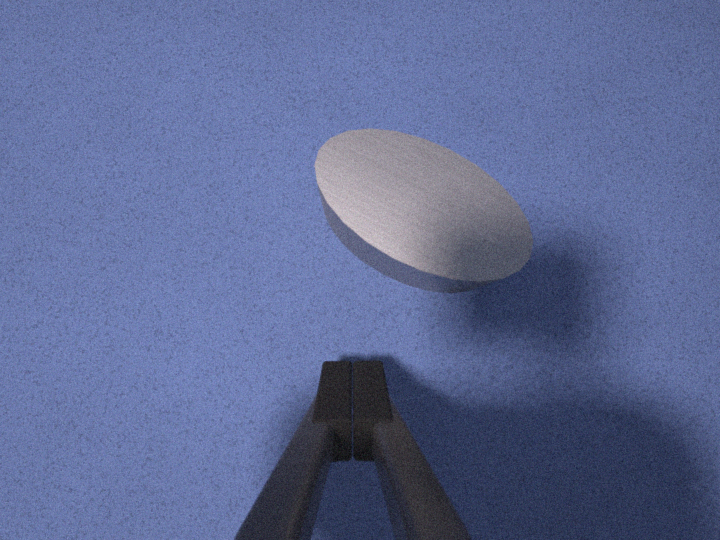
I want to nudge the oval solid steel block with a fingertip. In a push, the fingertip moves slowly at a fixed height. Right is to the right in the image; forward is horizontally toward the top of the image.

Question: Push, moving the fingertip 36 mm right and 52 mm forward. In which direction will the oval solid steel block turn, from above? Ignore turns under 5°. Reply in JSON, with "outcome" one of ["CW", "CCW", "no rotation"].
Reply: {"outcome": "CCW"}

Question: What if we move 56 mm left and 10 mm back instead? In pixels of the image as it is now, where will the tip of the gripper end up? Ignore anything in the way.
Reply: (194, 407)

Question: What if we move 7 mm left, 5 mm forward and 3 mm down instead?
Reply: (333, 361)
